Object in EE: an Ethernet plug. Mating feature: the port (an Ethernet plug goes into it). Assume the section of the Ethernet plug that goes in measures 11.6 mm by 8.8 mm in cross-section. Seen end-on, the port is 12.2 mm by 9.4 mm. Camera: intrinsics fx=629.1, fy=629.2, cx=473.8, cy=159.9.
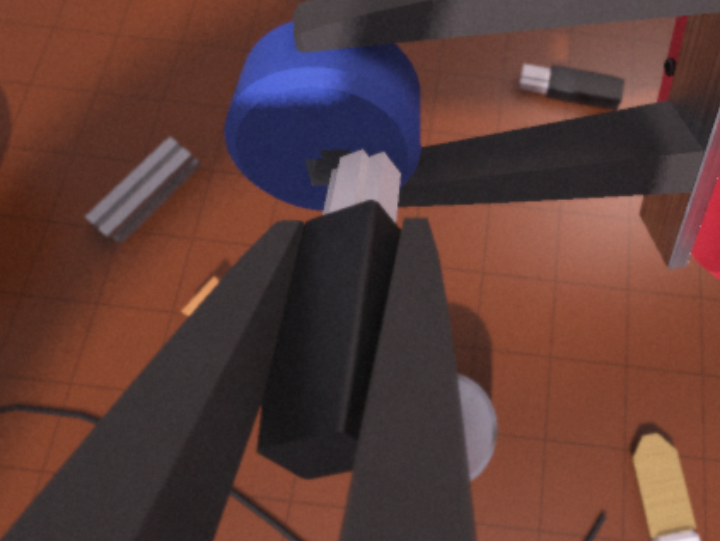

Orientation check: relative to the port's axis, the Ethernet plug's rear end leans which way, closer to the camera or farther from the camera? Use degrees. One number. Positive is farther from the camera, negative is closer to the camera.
1
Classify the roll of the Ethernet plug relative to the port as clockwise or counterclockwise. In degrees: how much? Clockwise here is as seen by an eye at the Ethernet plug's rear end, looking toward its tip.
Counterclockwise, 23°
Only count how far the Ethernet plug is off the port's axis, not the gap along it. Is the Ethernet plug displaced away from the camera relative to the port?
No
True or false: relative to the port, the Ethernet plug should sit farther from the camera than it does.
True
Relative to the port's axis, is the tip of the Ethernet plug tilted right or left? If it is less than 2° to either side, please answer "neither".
Right
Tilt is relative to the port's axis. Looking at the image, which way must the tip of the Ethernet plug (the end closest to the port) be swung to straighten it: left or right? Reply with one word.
left
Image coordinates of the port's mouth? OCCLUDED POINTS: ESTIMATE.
x=339, y=171
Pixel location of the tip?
x=366, y=171
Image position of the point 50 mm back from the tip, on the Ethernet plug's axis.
x=327, y=424
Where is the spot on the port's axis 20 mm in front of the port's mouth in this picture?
x=329, y=252
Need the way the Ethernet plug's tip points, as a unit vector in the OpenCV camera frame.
[-0.02, -0.69, 0.72]
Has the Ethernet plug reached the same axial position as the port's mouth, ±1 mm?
Yes
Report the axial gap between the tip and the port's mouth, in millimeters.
0.5 mm
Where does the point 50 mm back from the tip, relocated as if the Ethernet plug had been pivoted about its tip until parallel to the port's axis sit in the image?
x=345, y=423
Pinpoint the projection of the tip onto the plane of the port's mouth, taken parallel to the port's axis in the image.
x=366, y=169
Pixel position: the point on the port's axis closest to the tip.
x=339, y=172
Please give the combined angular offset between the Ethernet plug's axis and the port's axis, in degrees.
3°
